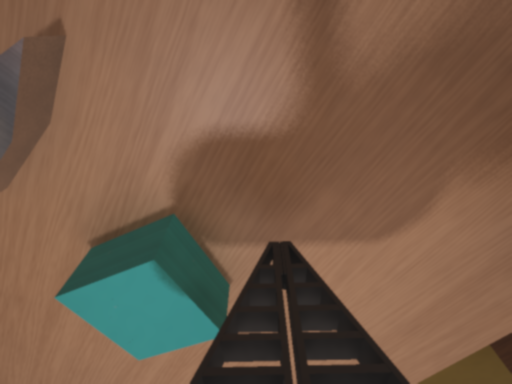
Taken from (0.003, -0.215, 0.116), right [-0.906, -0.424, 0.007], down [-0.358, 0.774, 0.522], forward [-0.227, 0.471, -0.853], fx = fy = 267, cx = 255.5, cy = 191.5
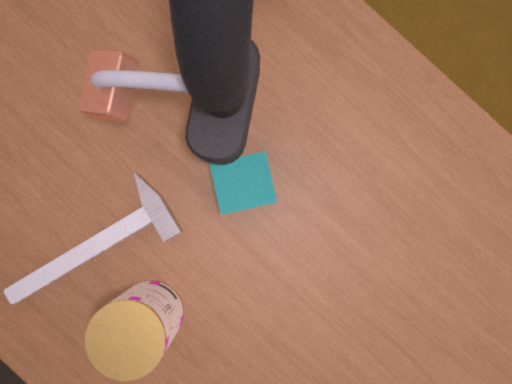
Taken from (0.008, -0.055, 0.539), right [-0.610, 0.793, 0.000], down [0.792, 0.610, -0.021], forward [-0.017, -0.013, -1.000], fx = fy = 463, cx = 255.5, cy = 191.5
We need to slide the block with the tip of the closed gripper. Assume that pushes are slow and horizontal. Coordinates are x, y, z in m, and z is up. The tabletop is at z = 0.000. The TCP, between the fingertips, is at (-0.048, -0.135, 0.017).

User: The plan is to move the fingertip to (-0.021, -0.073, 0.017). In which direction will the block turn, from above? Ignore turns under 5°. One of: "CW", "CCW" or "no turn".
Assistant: CW

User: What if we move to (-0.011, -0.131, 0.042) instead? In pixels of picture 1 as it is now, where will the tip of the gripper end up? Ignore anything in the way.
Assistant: (198, 270)

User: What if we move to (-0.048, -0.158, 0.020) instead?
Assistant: (303, 218)

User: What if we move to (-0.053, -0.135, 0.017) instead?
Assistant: (287, 252)
